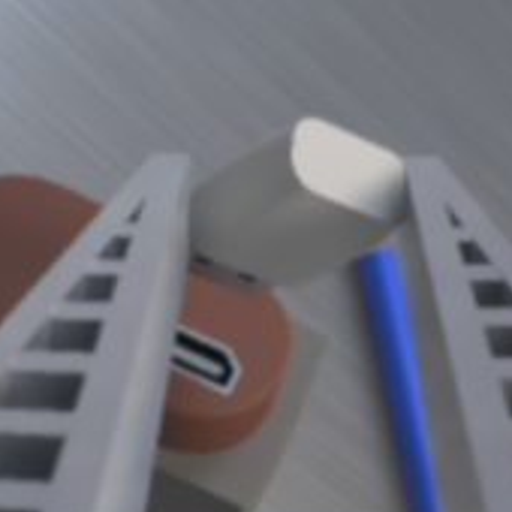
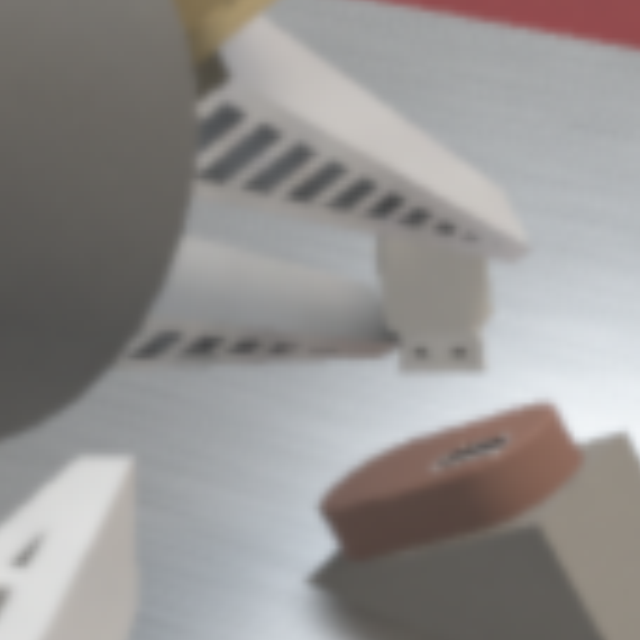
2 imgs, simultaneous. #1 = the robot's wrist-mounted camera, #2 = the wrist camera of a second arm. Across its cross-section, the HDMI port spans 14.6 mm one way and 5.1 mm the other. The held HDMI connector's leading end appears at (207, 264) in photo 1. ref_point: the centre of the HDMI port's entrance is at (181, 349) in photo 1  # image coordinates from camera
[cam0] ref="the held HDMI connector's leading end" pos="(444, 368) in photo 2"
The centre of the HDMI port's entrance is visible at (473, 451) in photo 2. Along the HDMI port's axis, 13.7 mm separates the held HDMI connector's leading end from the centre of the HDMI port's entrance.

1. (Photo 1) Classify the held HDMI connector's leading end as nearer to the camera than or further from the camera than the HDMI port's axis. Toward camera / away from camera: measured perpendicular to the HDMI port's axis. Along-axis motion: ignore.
further
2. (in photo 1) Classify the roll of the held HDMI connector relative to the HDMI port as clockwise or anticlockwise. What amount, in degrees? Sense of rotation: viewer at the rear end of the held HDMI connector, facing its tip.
22° anticlockwise
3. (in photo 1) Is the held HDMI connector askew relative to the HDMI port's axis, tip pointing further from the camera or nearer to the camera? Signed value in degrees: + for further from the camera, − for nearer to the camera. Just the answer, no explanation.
7
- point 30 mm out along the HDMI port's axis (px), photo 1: (214, 203)
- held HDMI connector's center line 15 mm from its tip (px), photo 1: (279, 219)
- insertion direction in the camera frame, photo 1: [-0.19, 0.72, 0.67]
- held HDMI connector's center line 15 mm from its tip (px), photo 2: (435, 286)
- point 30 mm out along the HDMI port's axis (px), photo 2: (384, 292)
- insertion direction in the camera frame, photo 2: [0.48, 0.86, 0.16]
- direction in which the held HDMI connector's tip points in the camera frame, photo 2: [0.10, 0.90, 0.43]
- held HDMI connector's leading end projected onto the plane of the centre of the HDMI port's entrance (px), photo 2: (485, 439)
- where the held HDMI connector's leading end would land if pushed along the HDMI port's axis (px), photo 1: (192, 326)
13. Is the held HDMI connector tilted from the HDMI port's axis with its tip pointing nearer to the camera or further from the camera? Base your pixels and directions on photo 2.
further
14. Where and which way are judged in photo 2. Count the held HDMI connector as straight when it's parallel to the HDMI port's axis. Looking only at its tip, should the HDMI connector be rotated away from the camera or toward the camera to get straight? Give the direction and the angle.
Toward the camera, 19°
